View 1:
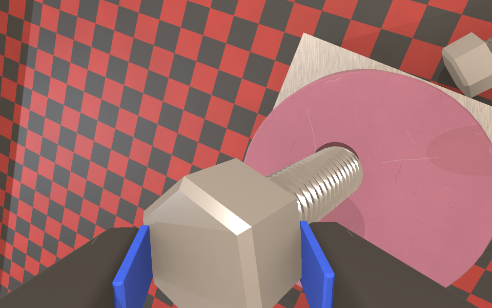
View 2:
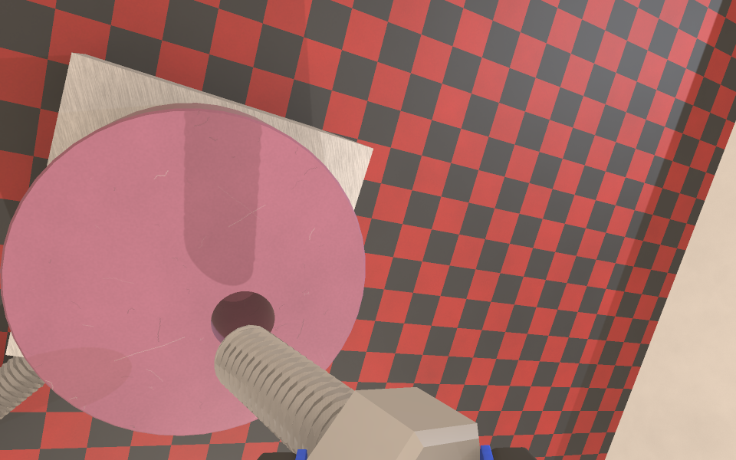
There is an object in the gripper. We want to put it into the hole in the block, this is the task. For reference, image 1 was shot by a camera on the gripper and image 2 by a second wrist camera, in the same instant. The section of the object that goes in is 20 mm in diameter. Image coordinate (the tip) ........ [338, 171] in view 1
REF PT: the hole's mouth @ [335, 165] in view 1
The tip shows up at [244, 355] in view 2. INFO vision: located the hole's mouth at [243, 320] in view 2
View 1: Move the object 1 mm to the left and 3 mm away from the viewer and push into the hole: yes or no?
No. Swing the object's back end 21.0 degrees to the right, pivoting on its tip. Then make that move, and guide it straight in.
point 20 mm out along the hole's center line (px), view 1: [333, 179]
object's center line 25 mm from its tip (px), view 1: [308, 189]
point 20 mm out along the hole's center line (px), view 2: [249, 348]
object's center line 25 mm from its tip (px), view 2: [287, 391]
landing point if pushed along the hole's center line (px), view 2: [239, 329]
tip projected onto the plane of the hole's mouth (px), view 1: [339, 158]
